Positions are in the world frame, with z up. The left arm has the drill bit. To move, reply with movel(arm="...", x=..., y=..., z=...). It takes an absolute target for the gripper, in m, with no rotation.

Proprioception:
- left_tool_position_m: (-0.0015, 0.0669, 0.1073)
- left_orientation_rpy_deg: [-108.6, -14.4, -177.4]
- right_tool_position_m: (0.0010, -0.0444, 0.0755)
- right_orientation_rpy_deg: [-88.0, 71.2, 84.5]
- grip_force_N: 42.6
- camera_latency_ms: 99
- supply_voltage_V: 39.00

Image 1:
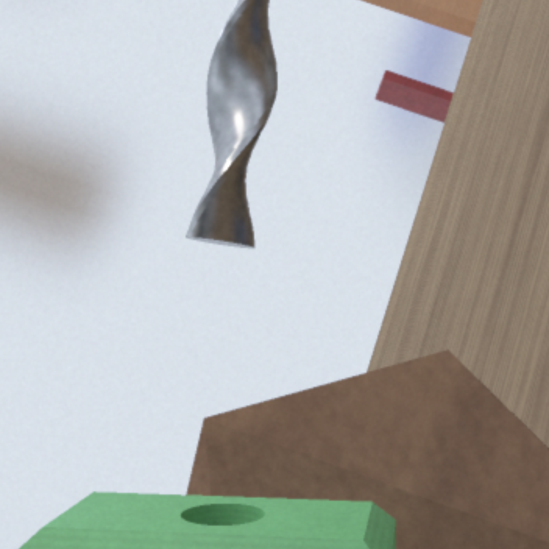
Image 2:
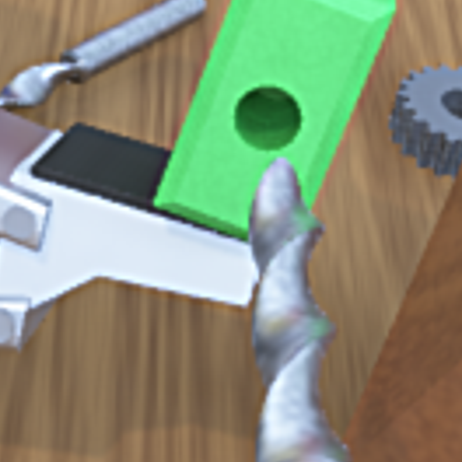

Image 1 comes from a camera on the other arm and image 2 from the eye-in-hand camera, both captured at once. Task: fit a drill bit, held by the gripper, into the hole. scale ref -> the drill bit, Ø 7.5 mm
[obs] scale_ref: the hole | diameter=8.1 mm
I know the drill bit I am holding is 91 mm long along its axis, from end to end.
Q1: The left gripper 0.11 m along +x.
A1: movel(arm="left", x=0.1085, y=0.0669, z=0.1073)
